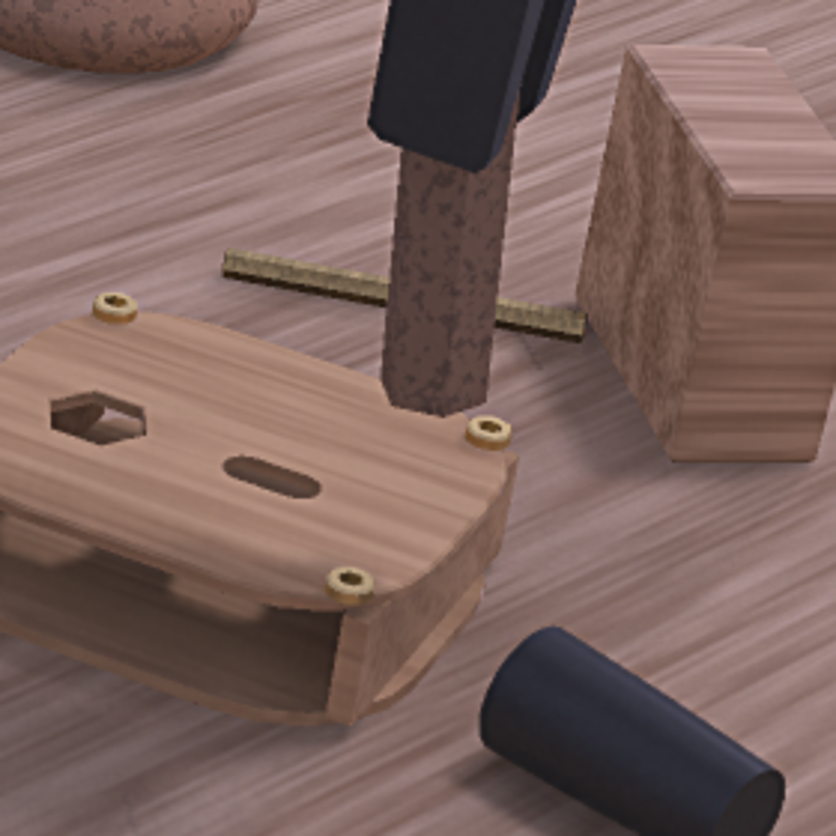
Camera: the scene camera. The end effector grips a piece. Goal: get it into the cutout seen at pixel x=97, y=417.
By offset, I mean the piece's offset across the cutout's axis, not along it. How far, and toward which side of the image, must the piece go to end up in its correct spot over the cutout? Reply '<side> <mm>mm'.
left 35mm

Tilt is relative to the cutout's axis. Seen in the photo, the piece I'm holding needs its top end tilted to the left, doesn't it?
No

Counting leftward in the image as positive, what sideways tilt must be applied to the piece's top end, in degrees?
-4.3°

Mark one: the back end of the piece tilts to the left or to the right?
left

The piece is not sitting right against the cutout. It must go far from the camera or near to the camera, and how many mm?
Far from the camera, by 23 mm.

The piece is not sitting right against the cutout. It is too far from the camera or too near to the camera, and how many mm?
Too near to the camera, by 23 mm.

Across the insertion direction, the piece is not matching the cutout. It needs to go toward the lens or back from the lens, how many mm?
Back from the lens, 23 mm.
